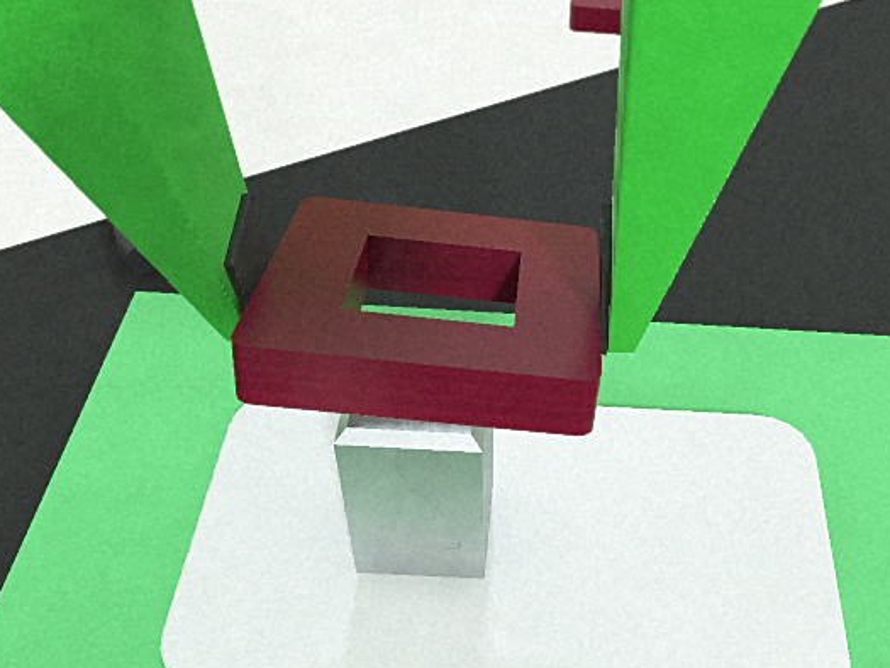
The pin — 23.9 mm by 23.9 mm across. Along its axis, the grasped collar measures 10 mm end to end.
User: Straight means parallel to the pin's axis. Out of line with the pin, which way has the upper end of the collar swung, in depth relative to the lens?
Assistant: Away from the lens
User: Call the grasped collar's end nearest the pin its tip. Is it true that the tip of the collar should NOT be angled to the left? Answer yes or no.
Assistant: yes
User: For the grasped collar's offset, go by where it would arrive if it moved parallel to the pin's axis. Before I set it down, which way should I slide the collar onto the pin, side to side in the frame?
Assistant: Left
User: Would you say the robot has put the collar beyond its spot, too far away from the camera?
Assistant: No
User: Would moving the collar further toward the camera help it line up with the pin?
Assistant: No
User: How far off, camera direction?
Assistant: 1 mm too close to the camera.
